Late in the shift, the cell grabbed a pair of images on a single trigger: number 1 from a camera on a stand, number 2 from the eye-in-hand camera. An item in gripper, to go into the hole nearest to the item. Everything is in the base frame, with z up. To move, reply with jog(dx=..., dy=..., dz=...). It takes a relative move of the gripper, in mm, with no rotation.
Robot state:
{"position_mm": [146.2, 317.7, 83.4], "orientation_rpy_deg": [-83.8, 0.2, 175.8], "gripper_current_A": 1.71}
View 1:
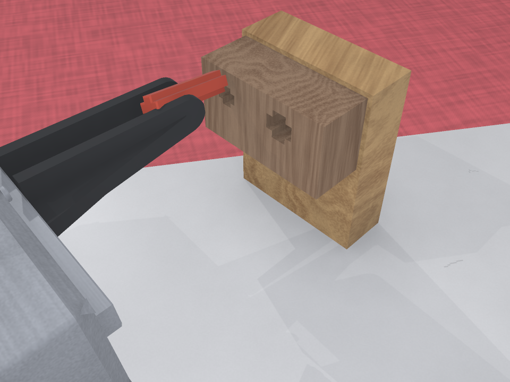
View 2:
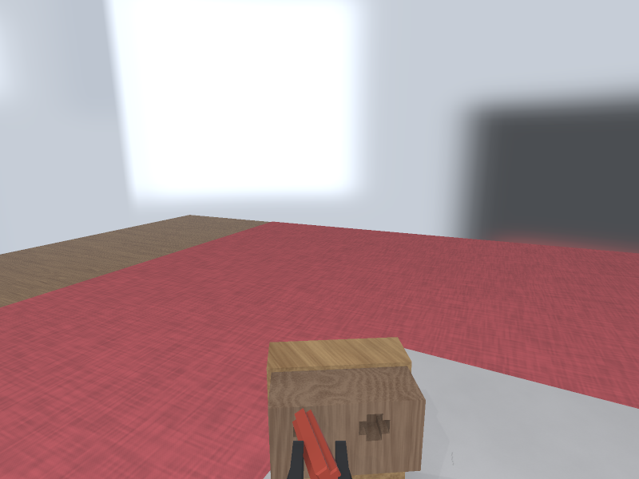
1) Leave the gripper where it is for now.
jog(dx=0.0, dy=0.0, dz=0.0)
